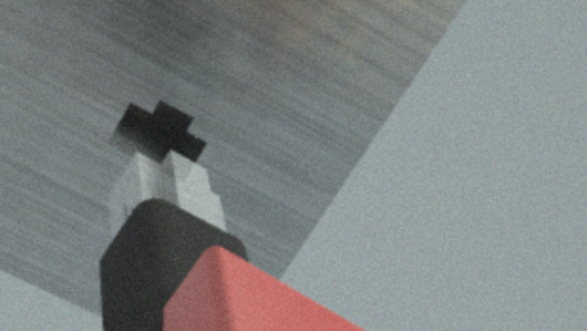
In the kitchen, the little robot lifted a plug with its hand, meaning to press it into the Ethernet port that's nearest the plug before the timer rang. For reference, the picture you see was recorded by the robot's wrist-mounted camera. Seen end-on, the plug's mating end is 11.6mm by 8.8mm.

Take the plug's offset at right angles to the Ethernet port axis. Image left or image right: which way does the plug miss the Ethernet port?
Image right
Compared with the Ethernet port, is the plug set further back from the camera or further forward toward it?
Further forward
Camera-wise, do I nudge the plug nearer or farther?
farther
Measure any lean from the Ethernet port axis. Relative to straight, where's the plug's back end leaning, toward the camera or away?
It's leaning away from the camera.
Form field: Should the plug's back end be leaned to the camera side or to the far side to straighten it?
The back end should be leaned 2° to the camera side.
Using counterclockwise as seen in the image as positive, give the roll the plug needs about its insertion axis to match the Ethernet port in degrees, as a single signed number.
3
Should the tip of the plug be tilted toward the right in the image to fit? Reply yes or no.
yes
